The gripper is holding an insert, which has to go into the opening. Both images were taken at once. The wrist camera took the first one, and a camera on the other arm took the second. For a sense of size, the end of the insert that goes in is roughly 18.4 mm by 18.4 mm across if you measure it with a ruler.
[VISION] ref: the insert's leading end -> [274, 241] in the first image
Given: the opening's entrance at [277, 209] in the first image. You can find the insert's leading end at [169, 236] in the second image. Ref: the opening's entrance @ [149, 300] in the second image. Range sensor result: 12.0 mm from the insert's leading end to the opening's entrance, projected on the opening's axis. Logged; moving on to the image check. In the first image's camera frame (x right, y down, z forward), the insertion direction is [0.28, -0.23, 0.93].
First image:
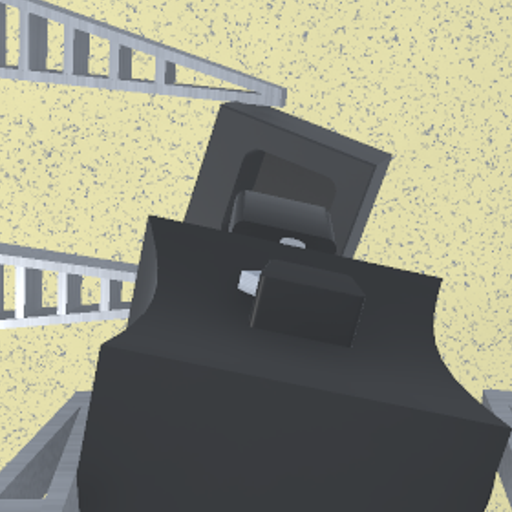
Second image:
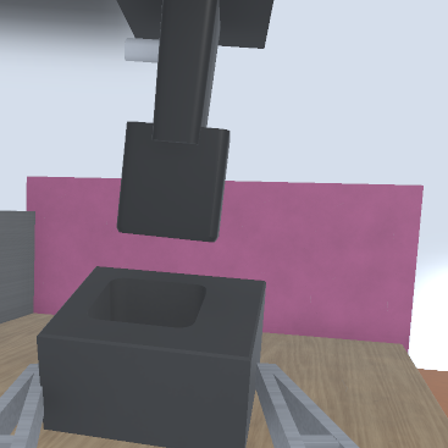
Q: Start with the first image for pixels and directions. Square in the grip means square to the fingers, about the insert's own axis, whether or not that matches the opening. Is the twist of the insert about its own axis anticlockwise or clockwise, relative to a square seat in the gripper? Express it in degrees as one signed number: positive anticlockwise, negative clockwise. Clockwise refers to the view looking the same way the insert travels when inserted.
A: -13
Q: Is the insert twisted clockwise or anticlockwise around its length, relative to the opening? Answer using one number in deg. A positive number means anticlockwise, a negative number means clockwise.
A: +5
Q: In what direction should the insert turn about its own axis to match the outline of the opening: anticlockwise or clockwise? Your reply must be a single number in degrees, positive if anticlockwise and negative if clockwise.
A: -5
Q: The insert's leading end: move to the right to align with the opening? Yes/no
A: no
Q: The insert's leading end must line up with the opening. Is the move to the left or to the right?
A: left
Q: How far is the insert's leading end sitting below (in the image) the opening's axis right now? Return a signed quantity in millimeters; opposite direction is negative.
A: +4
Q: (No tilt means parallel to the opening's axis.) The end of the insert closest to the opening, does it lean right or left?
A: It leans left.
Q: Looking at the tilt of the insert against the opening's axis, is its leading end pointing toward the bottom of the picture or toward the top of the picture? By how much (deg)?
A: up, 8°
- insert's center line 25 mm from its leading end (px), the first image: [275, 289]
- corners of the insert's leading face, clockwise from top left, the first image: [239, 189], [329, 209], [307, 291], [220, 273]
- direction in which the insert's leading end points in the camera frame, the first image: [-0.01, -0.36, 0.93]
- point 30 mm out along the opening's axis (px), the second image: [149, 145]
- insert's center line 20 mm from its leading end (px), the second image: [181, 130]
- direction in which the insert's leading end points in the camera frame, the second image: [-0.10, 0.99, 0.12]
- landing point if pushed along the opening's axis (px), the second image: [168, 294]
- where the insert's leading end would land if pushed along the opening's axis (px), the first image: [290, 230]
